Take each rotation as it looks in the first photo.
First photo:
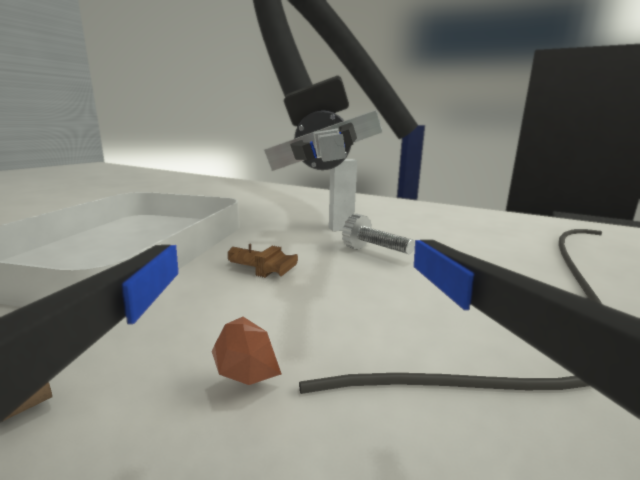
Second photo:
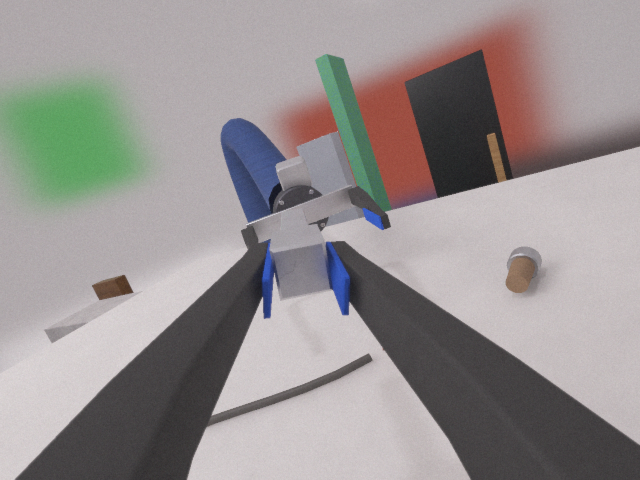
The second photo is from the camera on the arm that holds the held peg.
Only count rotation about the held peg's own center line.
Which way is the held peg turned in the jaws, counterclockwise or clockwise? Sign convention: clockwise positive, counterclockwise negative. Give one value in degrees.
10
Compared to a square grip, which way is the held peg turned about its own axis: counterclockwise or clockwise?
clockwise
